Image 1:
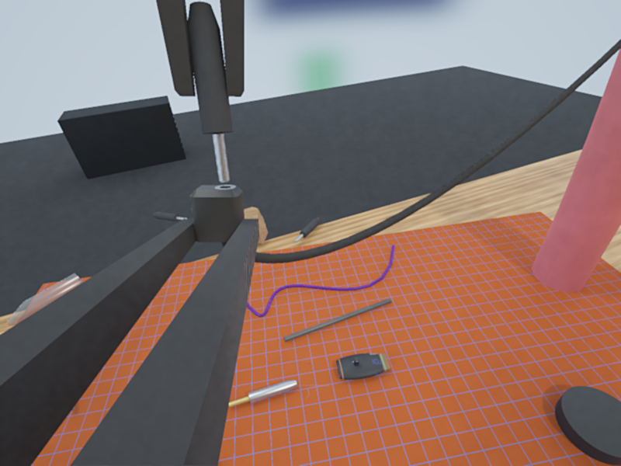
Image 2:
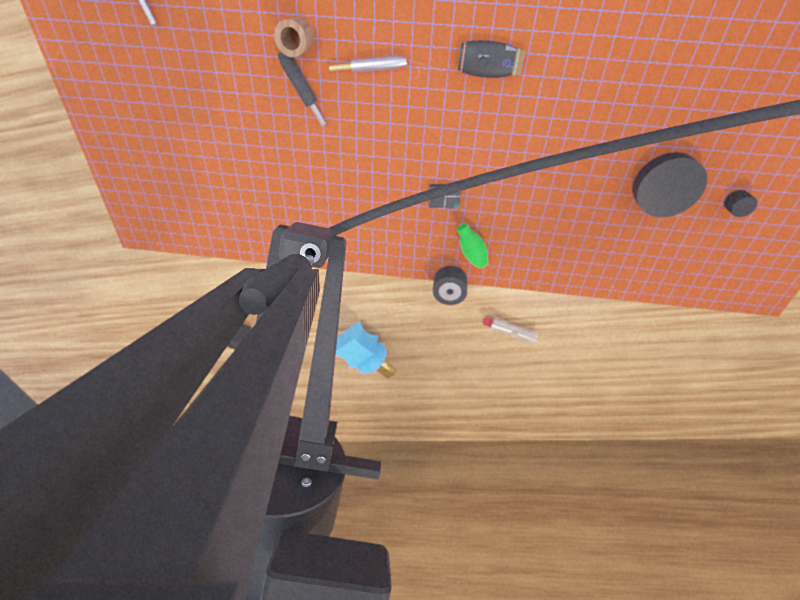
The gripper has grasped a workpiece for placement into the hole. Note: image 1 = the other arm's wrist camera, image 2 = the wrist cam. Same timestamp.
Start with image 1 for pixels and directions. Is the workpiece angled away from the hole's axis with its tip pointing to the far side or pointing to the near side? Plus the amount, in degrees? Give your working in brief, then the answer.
If it were straight, the workpiece would be seen about 79° from end-on
It's seen about 85° from end-on
Its rear end leans 85 - 79 = 6° to the far side, so its tip points to the near side
Answer: near side, 6°
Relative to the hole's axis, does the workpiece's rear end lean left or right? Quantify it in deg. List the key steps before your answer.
Tip at [224, 181]
50 mm back along its center line: [204, 35]
If it were straight, that would be at [210, 30]
The difference has a component of 6.8 px left
At about 3.11 px/mm, that's 6.8 / 3.11 = 2.2 mm
Its rear end leans asin(2.2 / 50) = 3° that way, so its tip points right
Answer: left, 3°
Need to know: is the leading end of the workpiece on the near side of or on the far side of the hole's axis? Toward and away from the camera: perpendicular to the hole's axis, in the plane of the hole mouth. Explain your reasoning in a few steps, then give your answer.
Image 1: tip at [224, 181], hole at [225, 187]
Image 2: tip at [309, 259], hole at [310, 253]
Let g be the gap along the axis, d the offset away from image 1's camera, and s the offset to the right in image 1
s ≈ -0.1 mm
In image 1 it looks 2.0 mm out along the axis: 0.98 g + 0.21 d = 2.0
In image 2 it looks 2.3 mm out along the axis: 0.34 g - 0.73 d - 0.59 s = 2.3
Solving: g = 2.5 mm, d = -1.9 mm
Answer: near side
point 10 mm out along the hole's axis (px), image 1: [223, 161]
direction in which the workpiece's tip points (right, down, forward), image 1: [0.07, 0.96, 0.26]
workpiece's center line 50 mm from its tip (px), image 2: [264, 292]
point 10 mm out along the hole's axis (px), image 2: [305, 260]
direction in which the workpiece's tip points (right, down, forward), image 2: [0.05, -0.28, 0.96]
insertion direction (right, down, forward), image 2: [0.00, -0.38, 0.92]
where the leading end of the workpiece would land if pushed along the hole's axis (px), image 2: [310, 257]
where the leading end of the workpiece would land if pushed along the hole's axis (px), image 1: [225, 188]
